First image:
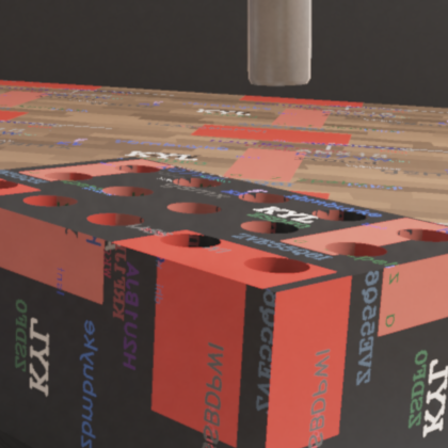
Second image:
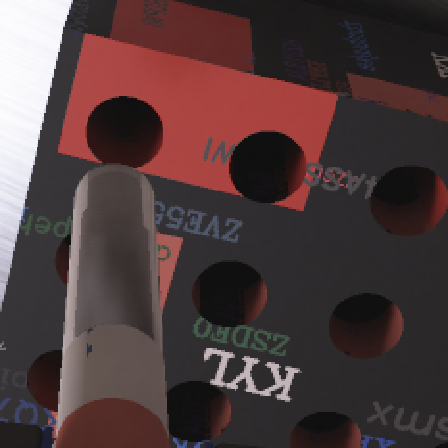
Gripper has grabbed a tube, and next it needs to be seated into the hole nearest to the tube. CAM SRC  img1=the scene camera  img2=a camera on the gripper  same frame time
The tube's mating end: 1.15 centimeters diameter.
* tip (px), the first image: x=279, y=83
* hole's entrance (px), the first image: x=277, y=265
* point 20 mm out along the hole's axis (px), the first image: x=283, y=163
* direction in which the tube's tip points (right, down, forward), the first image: [0.02, 0.97, 0.23]
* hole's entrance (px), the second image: x=124, y=133
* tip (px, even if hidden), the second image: x=114, y=198
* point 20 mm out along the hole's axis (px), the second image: x=117, y=178
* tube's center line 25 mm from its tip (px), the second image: x=113, y=269
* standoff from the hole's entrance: 35.3 mm
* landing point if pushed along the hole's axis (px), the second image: x=127, y=116
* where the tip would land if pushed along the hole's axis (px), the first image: x=267, y=267
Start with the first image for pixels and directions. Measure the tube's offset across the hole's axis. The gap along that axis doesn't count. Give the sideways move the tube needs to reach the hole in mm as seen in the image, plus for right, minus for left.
+1.8 mm
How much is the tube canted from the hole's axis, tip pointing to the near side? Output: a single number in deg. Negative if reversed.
0
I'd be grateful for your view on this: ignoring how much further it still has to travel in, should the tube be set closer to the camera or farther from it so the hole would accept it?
farther
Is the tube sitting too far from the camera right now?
No
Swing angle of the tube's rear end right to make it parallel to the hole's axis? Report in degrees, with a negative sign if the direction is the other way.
4
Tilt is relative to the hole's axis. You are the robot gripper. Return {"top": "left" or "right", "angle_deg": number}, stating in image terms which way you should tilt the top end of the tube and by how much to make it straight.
{"top": "right", "angle_deg": 4}
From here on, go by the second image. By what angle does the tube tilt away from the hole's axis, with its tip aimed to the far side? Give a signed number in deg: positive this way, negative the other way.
2
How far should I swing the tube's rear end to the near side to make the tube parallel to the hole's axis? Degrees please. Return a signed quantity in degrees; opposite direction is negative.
-2
